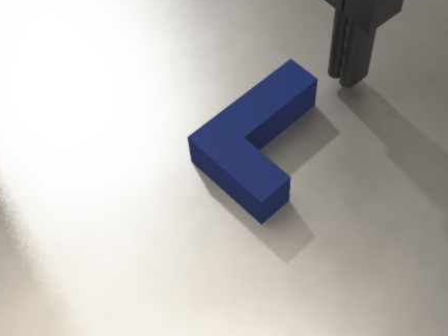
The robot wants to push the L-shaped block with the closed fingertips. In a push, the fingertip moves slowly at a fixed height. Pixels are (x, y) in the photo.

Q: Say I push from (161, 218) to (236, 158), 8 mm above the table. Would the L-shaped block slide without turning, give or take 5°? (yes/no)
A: yes
